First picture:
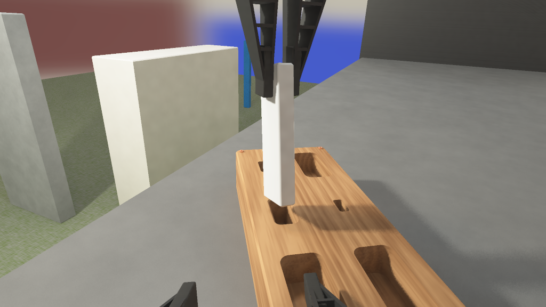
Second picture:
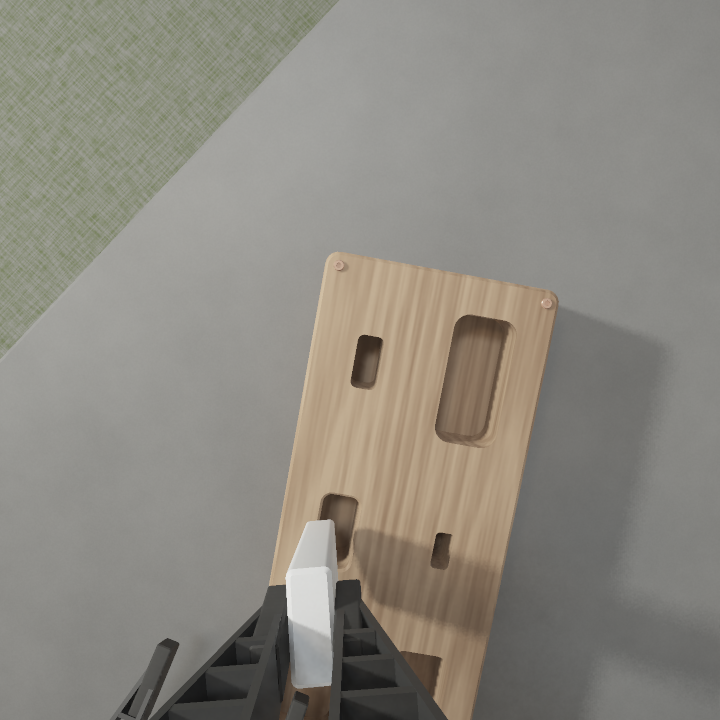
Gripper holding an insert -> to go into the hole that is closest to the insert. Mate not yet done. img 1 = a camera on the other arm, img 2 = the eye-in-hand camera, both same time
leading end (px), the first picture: (279, 200)
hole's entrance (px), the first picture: (282, 210)
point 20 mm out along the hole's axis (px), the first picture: (283, 185)
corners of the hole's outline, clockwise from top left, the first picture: (267, 199), (287, 197), (298, 222), (276, 224)
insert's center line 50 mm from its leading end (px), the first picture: (277, 126)
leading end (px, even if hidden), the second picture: (322, 555)
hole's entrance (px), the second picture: (335, 532)
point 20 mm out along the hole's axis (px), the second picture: (334, 553)
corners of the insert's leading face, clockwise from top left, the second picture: (308, 524), (331, 522), (335, 587), (312, 589)
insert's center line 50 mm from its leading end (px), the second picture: (317, 587)
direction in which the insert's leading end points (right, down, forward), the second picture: [-0.03, 0.15, 0.99]
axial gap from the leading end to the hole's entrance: 11.5 mm
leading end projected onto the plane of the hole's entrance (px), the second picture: (323, 543)
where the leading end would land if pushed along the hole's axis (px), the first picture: (278, 214)
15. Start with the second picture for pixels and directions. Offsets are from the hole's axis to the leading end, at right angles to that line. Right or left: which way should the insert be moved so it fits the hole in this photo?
right
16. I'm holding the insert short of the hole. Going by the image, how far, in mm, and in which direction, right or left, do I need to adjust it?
4.5 mm, right
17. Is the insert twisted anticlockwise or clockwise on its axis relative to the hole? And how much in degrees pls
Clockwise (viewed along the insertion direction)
anticlockwise, 14.4 degrees
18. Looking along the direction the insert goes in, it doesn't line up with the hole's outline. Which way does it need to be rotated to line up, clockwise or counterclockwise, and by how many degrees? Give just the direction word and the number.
clockwise 14.4
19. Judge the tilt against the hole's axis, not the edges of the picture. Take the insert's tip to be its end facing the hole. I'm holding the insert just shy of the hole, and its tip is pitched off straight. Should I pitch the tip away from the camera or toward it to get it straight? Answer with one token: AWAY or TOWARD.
TOWARD
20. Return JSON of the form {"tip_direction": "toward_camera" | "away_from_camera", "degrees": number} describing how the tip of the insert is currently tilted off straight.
{"tip_direction": "away_from_camera", "degrees": 13.7}
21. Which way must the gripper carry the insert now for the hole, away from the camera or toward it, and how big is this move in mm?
Toward the camera, 5.0 mm.
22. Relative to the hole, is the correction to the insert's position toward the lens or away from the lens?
Toward the lens
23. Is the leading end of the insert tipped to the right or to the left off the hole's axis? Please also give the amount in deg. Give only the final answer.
left, 0.1 degrees
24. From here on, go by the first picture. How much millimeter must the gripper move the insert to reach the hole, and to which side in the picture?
2.7 mm to the right
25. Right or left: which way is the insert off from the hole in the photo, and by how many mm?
Left, 2.7 mm
